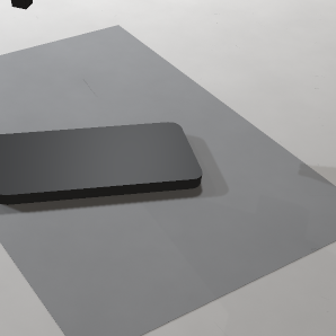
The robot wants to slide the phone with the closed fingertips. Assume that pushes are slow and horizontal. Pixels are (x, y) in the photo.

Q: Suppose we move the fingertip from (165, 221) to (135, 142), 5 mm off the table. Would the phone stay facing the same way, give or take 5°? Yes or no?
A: No
